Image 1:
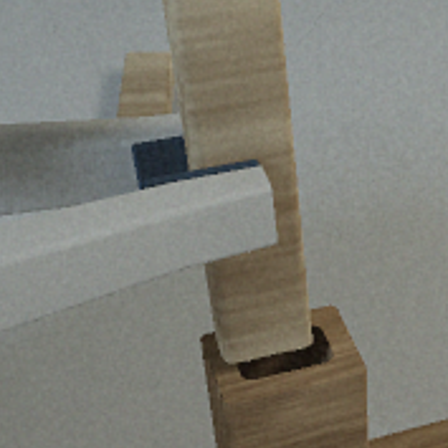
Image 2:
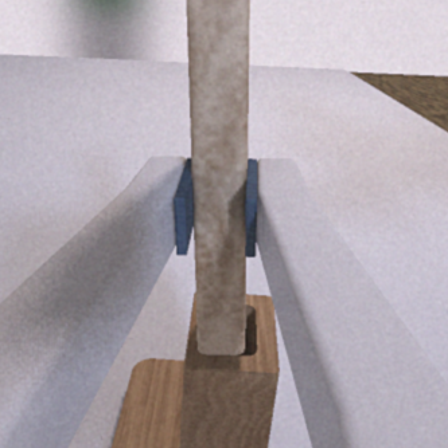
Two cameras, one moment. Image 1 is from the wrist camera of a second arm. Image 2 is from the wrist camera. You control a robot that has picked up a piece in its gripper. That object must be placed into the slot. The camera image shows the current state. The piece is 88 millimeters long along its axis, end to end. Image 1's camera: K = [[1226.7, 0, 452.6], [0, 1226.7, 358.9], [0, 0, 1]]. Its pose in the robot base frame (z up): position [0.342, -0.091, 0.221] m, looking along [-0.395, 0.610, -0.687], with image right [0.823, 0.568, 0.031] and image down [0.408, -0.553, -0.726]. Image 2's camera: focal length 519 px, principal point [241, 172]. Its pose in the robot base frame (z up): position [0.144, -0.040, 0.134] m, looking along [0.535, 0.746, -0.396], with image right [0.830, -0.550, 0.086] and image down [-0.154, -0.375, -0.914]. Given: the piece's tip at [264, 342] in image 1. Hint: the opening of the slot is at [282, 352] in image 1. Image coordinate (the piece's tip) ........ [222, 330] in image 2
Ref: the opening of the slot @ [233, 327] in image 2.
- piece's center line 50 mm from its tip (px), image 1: [237, 132]
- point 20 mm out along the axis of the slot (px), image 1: [275, 279]
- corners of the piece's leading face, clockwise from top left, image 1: [219, 337], [298, 320], [310, 346], [228, 364]
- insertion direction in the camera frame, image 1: [-0.03, 0.73, 0.69]
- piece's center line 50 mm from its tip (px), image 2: [221, 148]
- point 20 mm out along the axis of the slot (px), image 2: [239, 263]
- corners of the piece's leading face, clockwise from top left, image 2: [207, 308], [242, 309], [240, 355], [200, 354]
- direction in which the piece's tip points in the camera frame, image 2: [-0.01, 0.92, 0.40]
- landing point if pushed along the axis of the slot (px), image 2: [222, 334]
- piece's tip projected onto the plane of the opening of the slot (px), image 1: [265, 347]
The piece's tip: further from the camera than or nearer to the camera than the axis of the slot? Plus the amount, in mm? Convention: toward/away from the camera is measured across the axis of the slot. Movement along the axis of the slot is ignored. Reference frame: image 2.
nearer, 3.1 mm
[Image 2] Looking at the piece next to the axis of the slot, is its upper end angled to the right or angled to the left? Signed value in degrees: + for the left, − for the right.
4
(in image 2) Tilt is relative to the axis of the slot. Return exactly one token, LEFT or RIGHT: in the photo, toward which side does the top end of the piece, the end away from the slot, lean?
LEFT
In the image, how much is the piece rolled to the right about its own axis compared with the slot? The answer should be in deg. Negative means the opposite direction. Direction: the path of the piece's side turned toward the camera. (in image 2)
-1
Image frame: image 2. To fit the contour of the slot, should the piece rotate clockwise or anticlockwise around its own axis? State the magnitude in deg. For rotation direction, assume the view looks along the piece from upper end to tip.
anticlockwise, 1°
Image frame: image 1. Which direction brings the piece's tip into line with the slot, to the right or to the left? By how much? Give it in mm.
right, 3.5 mm
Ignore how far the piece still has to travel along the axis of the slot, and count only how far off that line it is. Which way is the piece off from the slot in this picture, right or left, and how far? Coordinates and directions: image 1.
Left, 3.5 mm
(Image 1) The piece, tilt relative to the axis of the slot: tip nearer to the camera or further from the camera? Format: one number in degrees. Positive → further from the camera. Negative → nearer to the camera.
-4
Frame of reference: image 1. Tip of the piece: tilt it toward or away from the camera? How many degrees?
Away, 4°
